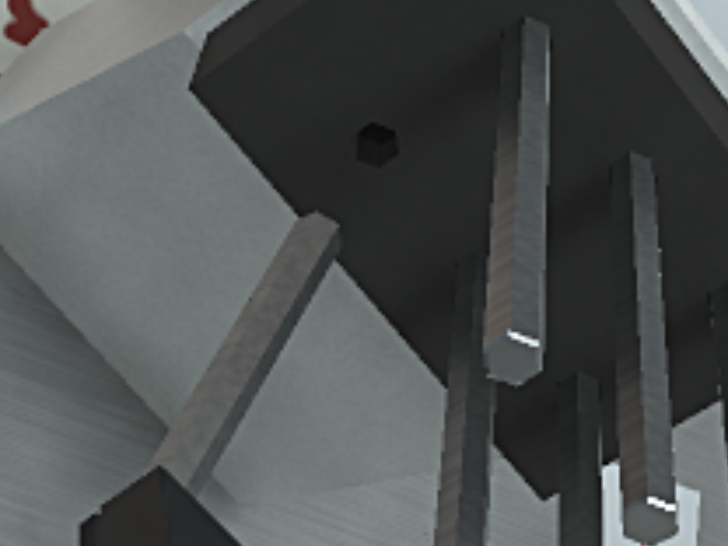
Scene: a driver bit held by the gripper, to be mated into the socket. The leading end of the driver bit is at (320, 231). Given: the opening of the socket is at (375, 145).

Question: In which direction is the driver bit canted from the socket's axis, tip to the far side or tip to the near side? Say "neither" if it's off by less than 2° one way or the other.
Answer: near side
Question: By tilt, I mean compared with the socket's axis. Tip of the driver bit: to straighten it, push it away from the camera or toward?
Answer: Away
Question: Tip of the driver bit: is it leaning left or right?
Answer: Right.
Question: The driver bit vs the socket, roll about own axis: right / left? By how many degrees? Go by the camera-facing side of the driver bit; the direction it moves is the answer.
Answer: right, 3°
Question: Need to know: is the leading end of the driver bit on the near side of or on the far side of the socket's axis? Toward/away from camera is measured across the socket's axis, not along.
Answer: near side
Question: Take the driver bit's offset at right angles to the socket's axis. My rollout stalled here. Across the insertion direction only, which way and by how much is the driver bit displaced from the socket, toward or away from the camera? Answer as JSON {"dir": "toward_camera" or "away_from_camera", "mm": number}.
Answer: {"dir": "toward_camera", "mm": 1.5}
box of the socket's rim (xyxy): [352, 122, 398, 167]
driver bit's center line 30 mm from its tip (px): (189, 453)
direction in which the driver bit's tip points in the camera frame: [0.41, -0.66, 0.63]
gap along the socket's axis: 22.5 mm
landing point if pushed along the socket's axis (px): (342, 124)
